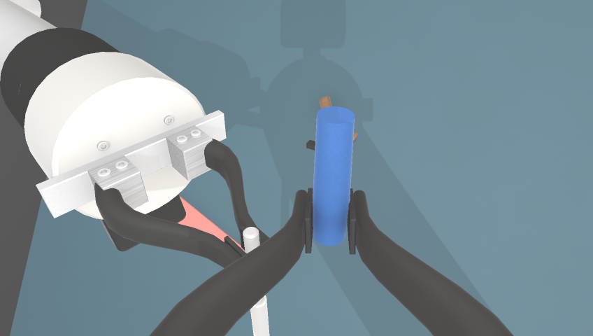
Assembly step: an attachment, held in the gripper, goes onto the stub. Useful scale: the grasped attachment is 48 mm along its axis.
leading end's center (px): (329, 234)
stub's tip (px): (250, 230)
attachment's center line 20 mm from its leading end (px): (331, 190)
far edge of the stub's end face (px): (251, 226)
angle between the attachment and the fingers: 76°
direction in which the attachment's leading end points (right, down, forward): [0.01, 0.81, 0.59]
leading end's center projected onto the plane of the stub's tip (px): (328, 236)
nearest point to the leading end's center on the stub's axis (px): (250, 228)
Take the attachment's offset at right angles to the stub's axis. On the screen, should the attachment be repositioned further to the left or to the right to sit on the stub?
It should be repositioned further to the left.
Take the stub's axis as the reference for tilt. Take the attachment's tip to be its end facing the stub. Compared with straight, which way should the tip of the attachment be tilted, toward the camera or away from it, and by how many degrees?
Away from the camera, 2°
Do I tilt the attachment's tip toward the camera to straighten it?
No.
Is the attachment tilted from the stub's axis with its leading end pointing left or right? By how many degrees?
right, 1°
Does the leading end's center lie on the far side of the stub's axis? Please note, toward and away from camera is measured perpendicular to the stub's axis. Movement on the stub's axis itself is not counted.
no
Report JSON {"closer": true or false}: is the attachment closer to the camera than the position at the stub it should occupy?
{"closer": true}
